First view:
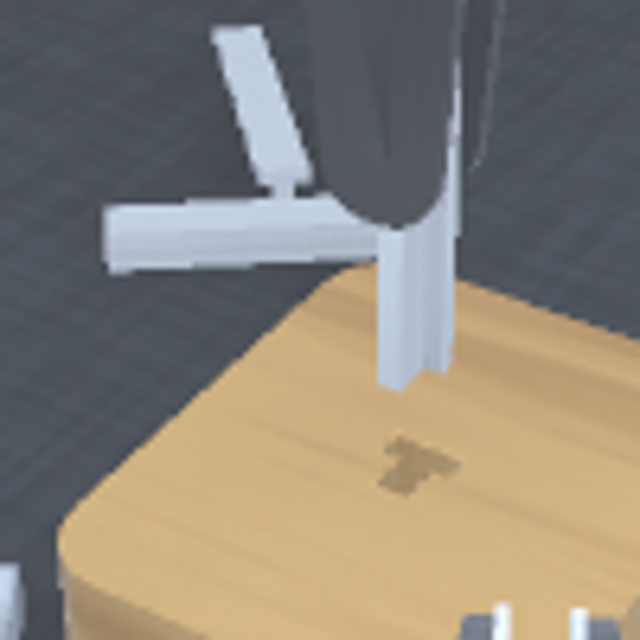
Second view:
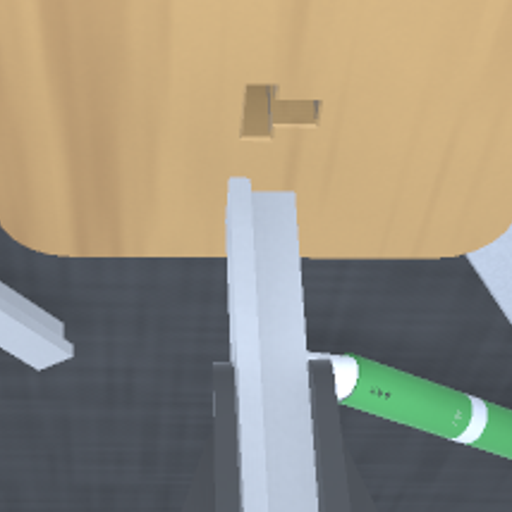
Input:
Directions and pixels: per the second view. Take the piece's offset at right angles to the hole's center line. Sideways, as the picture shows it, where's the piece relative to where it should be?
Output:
Too far left

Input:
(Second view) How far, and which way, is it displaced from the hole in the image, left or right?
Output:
3 mm left

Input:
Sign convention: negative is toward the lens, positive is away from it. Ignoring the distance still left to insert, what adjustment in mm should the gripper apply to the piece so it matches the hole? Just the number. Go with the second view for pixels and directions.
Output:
-2
